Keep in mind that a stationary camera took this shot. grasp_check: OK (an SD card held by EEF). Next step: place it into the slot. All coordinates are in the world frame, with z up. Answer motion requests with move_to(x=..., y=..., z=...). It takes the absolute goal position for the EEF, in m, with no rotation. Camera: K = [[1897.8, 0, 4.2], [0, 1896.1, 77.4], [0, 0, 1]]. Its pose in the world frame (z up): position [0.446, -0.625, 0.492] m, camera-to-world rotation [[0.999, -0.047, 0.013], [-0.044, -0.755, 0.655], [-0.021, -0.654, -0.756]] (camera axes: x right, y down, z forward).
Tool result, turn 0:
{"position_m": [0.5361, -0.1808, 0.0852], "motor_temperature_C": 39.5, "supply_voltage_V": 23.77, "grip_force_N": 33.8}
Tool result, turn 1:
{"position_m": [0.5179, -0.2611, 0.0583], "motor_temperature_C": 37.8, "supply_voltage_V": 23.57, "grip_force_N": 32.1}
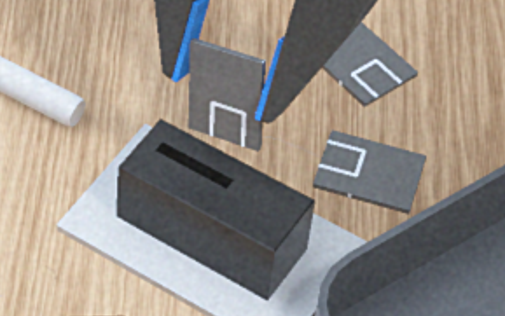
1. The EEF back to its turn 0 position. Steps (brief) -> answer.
Now at [0.5179, -0.2611, 0.0583]
Move by [0.0182, 0.0803, 0.0269]
x: 0.5179 + 0.0182 = 0.5361
y: -0.2611 + 0.0803 = -0.1808
z: 0.0583 + 0.0269 = 0.0852
Final answer: move_to(x=0.5361, y=-0.1808, z=0.0852)
